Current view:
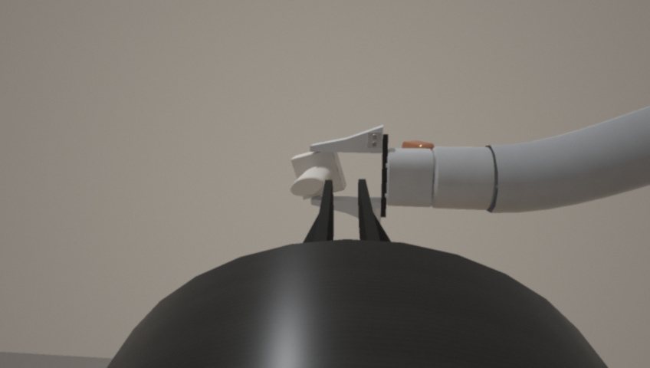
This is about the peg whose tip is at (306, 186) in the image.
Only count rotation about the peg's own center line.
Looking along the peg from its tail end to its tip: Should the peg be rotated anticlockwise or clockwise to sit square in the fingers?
Anticlockwise
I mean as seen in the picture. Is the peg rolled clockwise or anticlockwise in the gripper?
Anticlockwise
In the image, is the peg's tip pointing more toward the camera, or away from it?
Toward
